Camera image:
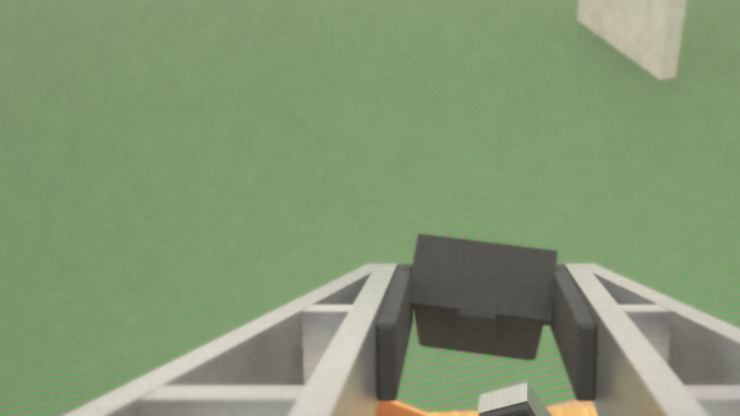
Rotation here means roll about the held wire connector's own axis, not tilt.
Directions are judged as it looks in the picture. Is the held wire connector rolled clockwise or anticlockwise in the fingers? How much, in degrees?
8.0° clockwise
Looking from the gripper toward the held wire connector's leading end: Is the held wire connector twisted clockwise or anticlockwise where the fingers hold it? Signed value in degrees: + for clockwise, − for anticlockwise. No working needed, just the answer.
8.0
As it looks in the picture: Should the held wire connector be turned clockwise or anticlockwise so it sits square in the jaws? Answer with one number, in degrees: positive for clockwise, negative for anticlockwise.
-8.0
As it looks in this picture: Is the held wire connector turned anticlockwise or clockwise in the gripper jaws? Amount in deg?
8.0° clockwise
